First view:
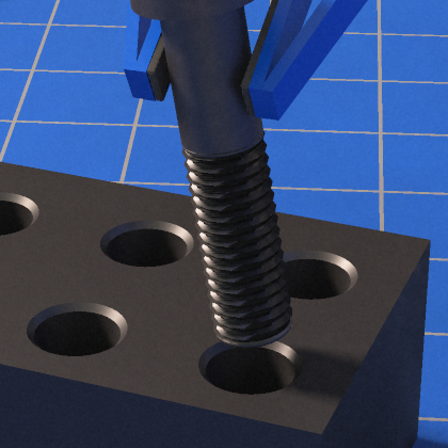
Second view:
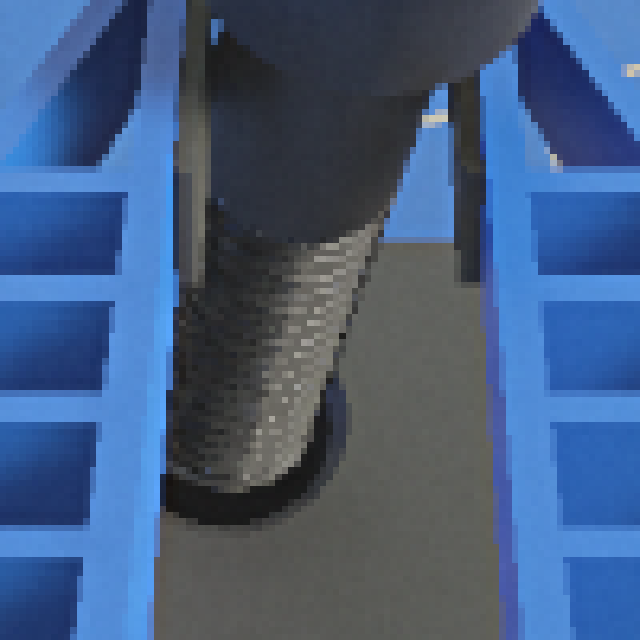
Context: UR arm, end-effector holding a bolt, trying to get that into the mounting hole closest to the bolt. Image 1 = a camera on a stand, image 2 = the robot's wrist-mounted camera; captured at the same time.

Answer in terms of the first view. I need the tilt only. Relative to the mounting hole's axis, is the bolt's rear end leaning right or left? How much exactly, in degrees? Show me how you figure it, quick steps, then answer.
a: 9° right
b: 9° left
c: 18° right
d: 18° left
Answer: Lower end at [254, 328]
30 mm back along its center line: [223, 144]
If it were straight, that would be at [257, 147]
The difference has a component of 33.7 px left
At about 7.15 px/mm, that's 33.7 / 7.15 = 4.7 mm
Its rear end leans asin(4.7 / 30) = 9° that way, so its lower end points right
Final answer: b
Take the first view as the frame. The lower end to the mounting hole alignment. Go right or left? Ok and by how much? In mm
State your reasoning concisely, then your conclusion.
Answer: Lower end at [254, 328], mounting hole at [250, 364]
Gap along the axis ≈ 5.4 mm
Pushed straight in, it lands at [254, 359]
Its miss has a component of 3.6 px right
Scale that way ≈ 6.75 px/mm
Offset = 3.6 / 6.75 = 0.5 mm
Final answer: left, 0.5 mm
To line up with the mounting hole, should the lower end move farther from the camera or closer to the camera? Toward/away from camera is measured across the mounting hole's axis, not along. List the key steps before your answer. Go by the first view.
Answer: The first view: lower end at [254, 328], mounting hole at [250, 364]
The second view: lower end at [222, 404], mounting hole at [225, 420]
Let g be the gap along the axis, d the offset away from the first view's camera, and s the offset to the right in the first view
s ≈ 0.5 mm
In the first view it looks 5.3 mm out along the axis: 0.83 g + 0.55 d = 5.3
In the second view it looks 1.0 mm out along the axis: 0.43 g - 0.88 d - 0.21 s = 1.0
Solving: g = 5.5 mm, d = 1.4 mm
Final answer: closer
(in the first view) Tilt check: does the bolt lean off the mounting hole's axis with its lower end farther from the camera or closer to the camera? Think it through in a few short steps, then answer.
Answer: If it were straight, the bolt would be seen about 58° from end-on
It's seen about 61° from end-on
Its rear end leans 61 - 58 = 3° farther from the camera, so its lower end points closer to the camera
Final answer: closer
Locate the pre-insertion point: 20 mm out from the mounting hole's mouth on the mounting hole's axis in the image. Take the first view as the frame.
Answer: [252, 247]
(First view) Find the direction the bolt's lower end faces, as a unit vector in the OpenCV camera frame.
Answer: [0.16, 0.88, 0.44]
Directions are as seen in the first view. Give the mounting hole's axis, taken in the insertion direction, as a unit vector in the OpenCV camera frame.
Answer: [0.01, 0.87, 0.49]
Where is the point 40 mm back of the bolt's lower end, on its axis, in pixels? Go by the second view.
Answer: [325, 64]
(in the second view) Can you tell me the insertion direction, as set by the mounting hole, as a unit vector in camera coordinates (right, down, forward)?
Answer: [0.00, 0.60, 0.80]
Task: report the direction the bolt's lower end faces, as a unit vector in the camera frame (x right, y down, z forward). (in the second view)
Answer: [-0.16, 0.59, 0.79]
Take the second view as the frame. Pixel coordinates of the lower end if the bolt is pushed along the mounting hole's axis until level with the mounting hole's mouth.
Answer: [224, 442]
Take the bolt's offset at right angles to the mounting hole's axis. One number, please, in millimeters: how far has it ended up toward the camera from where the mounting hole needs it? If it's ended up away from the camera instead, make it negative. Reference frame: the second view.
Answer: +1.5 mm
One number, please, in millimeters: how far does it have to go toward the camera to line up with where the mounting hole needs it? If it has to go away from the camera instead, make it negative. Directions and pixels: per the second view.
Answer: -1.5 mm
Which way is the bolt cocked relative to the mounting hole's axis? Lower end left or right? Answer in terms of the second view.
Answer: left
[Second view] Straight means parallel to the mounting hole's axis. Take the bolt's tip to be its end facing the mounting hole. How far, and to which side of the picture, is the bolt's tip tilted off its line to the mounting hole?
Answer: 9° to the left
